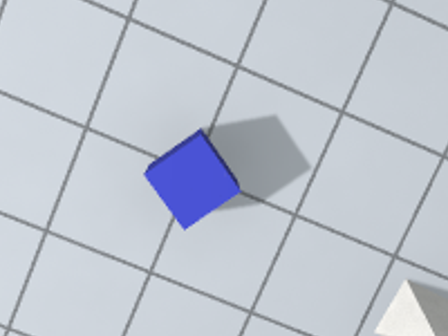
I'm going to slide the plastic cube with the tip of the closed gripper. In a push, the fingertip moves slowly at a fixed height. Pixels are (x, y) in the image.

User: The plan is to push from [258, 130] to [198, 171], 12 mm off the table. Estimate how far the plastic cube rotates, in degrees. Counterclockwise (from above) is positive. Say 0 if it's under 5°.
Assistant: 0
